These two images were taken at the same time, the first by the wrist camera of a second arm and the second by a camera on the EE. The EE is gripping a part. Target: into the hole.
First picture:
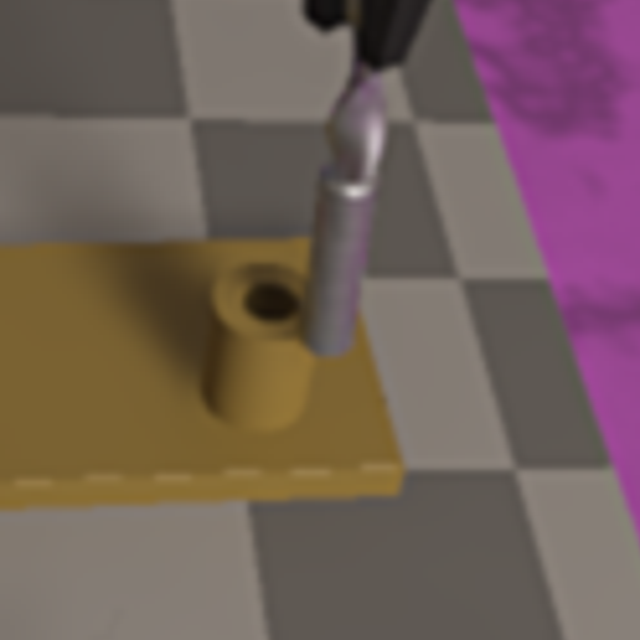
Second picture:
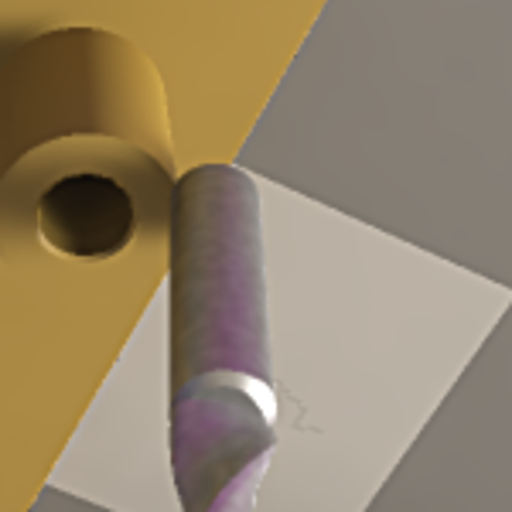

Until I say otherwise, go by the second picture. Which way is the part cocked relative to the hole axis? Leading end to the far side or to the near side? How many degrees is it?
0°

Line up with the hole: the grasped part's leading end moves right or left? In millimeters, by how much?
left, 11 mm

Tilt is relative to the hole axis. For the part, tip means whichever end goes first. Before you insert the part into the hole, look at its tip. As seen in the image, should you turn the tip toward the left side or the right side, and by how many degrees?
The left side, 4 degrees

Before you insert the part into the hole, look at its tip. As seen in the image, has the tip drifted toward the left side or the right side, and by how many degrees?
The right side, 4 degrees

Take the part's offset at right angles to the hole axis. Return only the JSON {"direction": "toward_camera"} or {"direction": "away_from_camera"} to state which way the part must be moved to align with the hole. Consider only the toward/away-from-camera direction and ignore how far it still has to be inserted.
{"direction": "away_from_camera"}

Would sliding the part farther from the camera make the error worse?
No

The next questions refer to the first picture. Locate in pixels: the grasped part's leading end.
(325, 342)

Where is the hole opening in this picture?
(269, 301)

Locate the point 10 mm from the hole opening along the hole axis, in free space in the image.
(278, 249)

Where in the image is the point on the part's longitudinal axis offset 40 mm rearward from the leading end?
(359, 103)

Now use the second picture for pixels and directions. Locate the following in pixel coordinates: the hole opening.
(85, 218)

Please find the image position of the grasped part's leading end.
(214, 198)

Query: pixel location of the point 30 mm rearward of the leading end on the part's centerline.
(223, 427)

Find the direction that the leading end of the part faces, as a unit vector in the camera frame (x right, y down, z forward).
[0.00, -0.37, 0.93]

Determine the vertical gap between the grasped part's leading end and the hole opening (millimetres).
0 mm

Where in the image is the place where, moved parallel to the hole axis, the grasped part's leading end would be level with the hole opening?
(214, 195)

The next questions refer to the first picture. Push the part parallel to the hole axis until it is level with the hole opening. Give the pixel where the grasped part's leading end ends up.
(324, 344)

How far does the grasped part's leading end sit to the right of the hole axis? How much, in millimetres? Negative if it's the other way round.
9

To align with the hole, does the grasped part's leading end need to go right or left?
left
